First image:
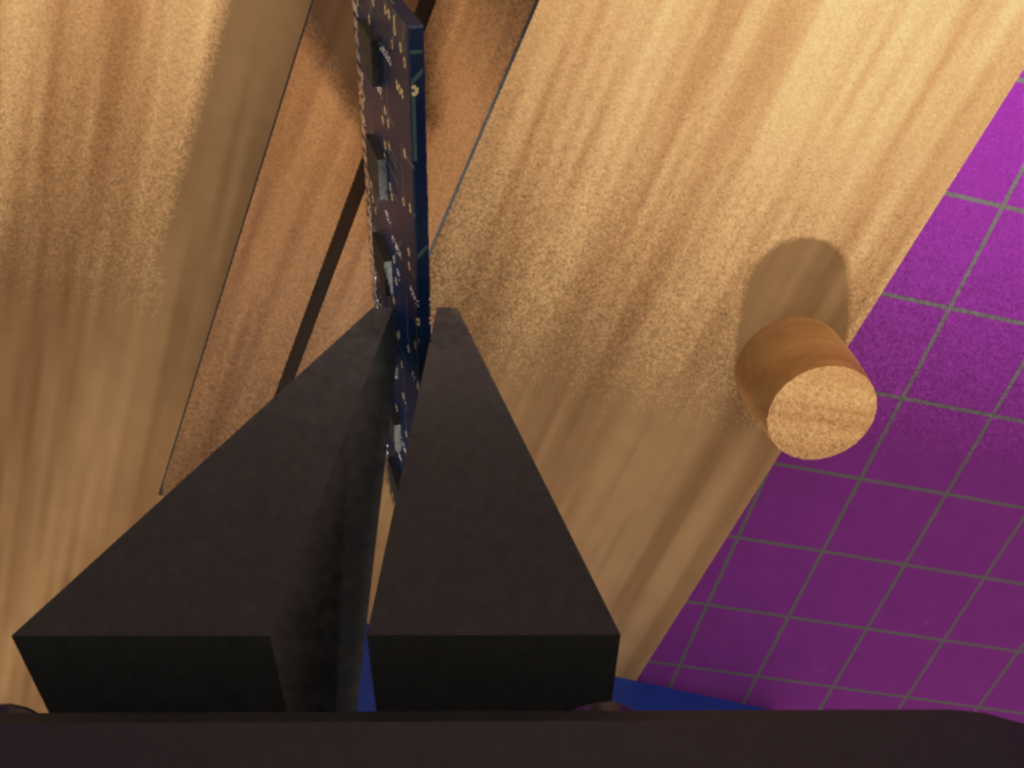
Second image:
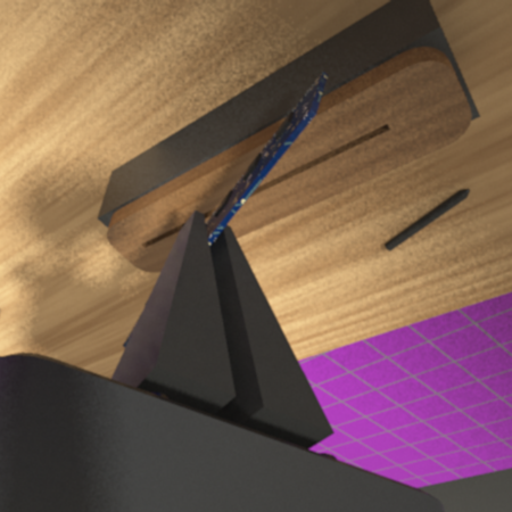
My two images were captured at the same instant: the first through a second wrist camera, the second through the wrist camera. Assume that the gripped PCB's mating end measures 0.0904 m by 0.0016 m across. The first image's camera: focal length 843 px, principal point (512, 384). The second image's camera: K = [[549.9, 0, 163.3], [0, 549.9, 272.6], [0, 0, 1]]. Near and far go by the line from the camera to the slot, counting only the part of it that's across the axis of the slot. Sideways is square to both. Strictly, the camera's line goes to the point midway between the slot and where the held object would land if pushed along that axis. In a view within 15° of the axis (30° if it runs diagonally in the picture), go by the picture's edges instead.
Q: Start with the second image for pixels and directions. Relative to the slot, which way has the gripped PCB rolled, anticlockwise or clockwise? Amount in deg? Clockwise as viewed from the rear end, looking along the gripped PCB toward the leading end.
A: 24° anticlockwise
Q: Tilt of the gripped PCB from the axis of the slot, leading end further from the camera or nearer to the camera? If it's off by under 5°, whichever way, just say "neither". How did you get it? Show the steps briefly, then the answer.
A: Leading end at (228, 196)
20 mm back along its center line: (213, 226)
If it were straight, that would be at (224, 242)
The difference has a component of 12.9 px nearer to the camera
At about 2.52 px/mm, that's 12.9 / 2.52 = 5.1 mm
Its rear end leans asin(5.1 / 20) = 15° that way, so its leading end points further from the camera
Answer: Further
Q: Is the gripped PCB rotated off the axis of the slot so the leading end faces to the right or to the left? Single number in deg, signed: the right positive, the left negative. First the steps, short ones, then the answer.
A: Leading end at (228, 196)
20 mm back along its center line: (213, 226)
If it were straight, that would be at (224, 242)
The difference has a component of 11.7 px to the left
At about 3.54 px/mm, that's 11.7 / 3.54 = 3.3 mm
Its rear end leans asin(3.3 / 20) = 9° that way, so its leading end points to the right
Answer: 9
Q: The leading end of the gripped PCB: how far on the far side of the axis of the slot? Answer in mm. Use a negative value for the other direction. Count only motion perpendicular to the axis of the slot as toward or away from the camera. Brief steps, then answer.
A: The second image: leading end at (228, 196), slot at (248, 194)
The first image: leading end at (376, 270), slot at (334, 251)
Let g be the gap along the axis, d the offset away from the second image's camera, and s the offset to the right in the second image
s ≈ -6.1 mm
In the second image it looks 0.9 mm out along the axis: 0.65 g + 0.76 d + 0.02 s = 0.9
In the first image it looks 0.1 mm out along the axis: 0.38 g - 0.52 d + 0.76 s = 0.1
Solving: g = 6.6 mm, d = -4.3 mm
Answer: -4.3
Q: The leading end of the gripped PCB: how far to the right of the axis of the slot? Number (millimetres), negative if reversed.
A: -6.1
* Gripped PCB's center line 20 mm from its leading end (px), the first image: (402, 339)
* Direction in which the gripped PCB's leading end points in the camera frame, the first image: [-0.30, -0.59, 0.75]
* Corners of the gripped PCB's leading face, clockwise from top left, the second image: (317, 78), (322, 81), (164, 284), (160, 281)
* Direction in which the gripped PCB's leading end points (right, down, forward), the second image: [0.31, -0.53, 0.79]
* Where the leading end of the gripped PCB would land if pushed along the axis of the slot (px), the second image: (230, 183)
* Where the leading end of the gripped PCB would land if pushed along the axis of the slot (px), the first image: (380, 255)
